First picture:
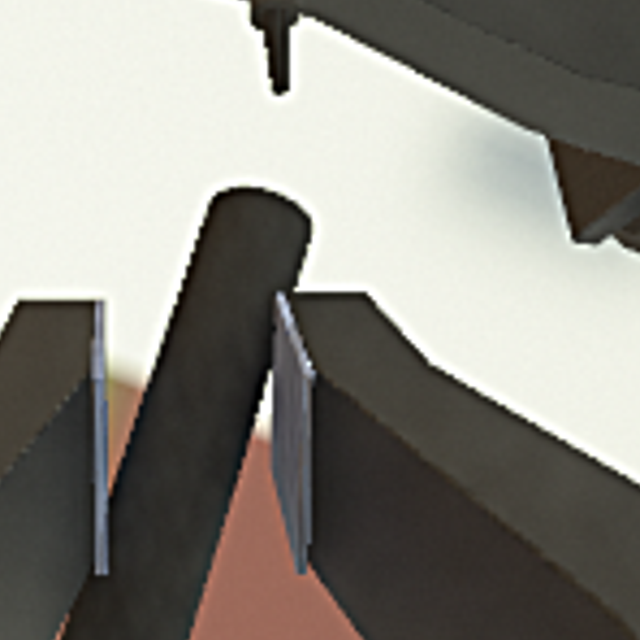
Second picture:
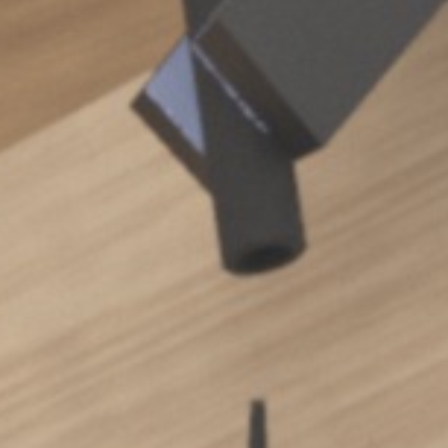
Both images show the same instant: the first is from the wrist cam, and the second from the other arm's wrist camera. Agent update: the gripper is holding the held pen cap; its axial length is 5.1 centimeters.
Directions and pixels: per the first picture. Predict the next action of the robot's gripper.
Swing the held pen cap's rear end 18° right, pivoting on its leading end. Move the held pen cap 2.6 mm right and 2.5 mm farther from the camera. Then push it straight on.
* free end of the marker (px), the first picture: (279, 90)
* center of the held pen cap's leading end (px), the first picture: (261, 216)
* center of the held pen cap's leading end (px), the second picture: (264, 258)
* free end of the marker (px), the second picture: (257, 399)
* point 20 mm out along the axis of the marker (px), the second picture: (258, 232)
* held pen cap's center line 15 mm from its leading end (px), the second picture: (246, 143)
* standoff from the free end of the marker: 17.3 mm
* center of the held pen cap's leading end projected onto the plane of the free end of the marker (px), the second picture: (263, 398)
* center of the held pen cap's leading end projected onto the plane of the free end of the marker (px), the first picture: (254, 78)
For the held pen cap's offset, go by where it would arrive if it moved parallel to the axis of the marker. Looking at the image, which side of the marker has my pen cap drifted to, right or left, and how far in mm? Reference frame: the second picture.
Right, 0.7 mm
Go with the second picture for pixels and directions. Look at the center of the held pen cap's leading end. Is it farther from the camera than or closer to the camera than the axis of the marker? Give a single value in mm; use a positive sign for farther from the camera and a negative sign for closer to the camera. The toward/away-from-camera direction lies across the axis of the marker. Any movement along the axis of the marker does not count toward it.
+3.6
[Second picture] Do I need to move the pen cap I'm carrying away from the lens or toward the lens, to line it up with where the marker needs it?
I need to move it toward the lens.
